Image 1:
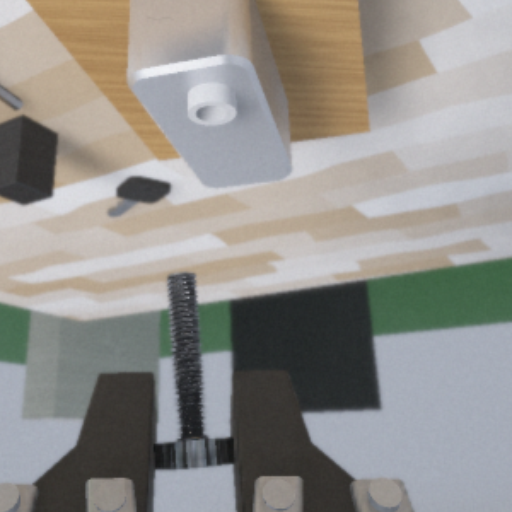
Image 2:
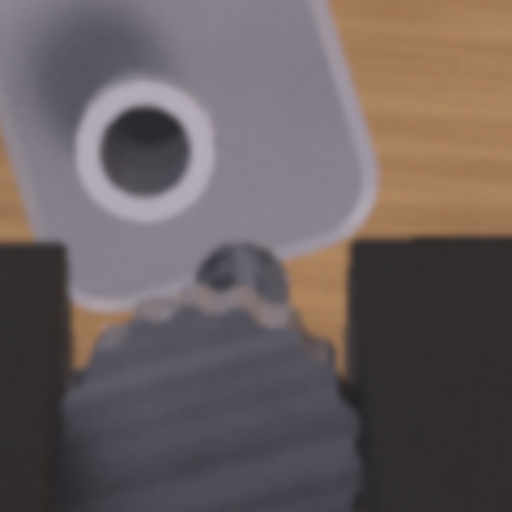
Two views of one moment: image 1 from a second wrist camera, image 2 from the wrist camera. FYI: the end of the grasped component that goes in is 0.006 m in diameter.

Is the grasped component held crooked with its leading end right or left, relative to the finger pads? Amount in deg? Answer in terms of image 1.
4° left
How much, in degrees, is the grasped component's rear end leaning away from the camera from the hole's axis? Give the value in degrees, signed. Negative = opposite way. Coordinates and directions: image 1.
1
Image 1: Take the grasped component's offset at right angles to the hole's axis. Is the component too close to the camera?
Yes.
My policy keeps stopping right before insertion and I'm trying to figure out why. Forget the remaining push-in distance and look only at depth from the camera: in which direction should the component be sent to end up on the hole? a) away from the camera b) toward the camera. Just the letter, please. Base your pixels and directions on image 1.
a
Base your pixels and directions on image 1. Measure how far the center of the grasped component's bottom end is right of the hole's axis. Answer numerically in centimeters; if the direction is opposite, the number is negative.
-0.7
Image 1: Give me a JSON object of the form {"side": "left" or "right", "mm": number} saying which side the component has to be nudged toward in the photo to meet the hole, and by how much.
{"side": "right", "mm": 7}
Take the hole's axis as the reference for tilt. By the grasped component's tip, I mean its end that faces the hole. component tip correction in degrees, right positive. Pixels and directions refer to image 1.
4
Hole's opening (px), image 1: [212, 113]
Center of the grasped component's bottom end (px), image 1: [181, 275]
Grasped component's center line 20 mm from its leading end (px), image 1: [188, 383]
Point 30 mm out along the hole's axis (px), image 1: [215, 247]
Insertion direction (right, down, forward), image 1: [-0.01, -0.92, 0.39]
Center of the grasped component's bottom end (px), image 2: [243, 288]
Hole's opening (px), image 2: [145, 151]
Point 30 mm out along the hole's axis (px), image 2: [134, 248]
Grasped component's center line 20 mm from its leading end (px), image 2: [224, 381]
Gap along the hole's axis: 3.6 cm
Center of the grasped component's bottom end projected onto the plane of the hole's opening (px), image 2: [233, 164]
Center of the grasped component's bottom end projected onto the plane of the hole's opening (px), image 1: [181, 111]
